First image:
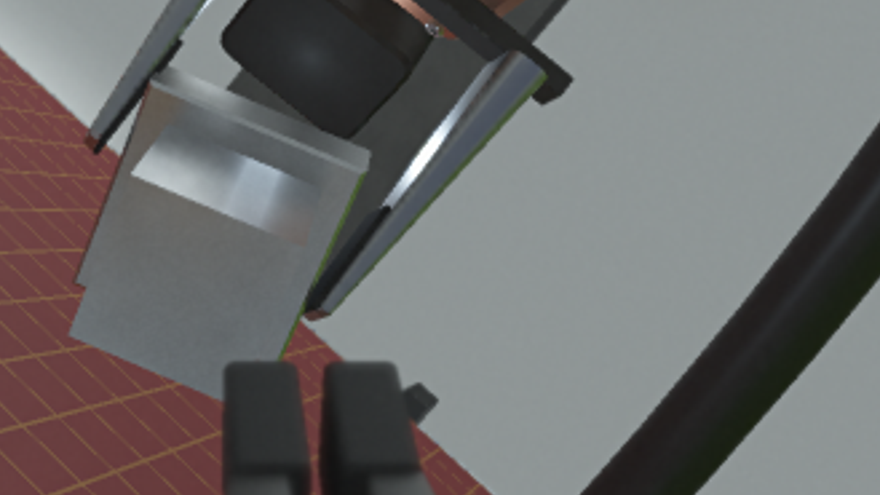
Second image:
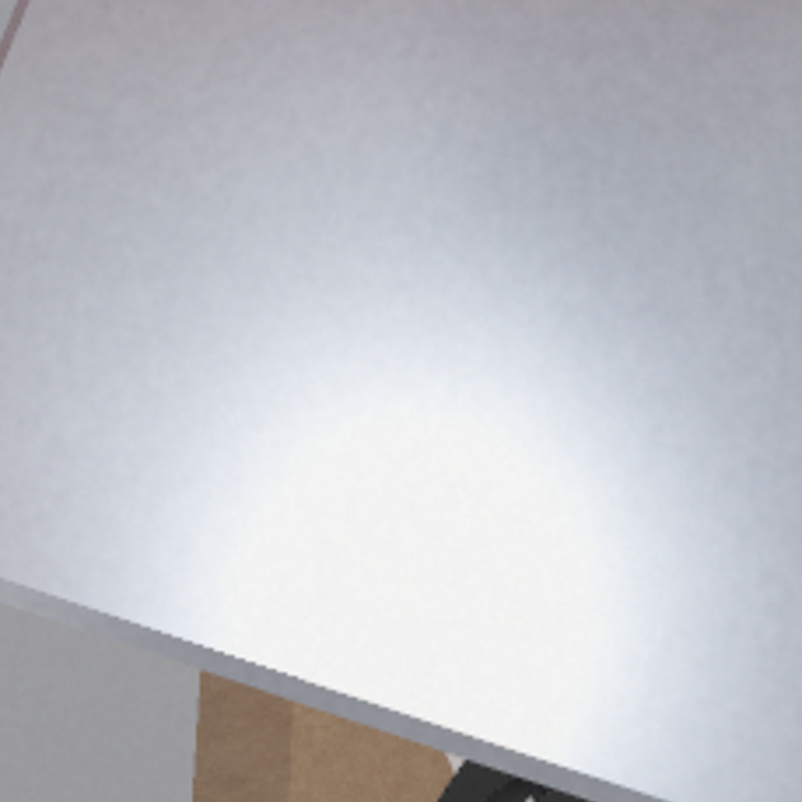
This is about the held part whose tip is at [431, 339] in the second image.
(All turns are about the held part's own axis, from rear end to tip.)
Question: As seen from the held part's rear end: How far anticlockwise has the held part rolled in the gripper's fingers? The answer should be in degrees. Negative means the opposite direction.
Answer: -16

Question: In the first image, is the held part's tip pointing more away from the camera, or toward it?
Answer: toward
